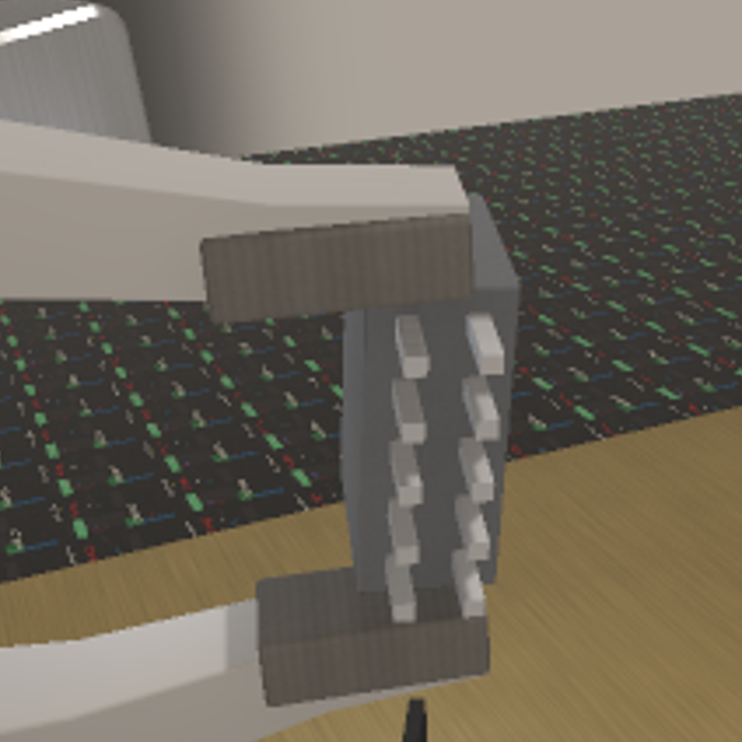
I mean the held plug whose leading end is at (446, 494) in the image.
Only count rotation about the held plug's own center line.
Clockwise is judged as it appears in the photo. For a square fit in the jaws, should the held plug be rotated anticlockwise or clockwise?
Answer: Anticlockwise
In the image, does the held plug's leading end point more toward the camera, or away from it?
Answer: Toward
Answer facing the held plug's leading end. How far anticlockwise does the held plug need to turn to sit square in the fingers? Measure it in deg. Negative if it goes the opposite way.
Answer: 6
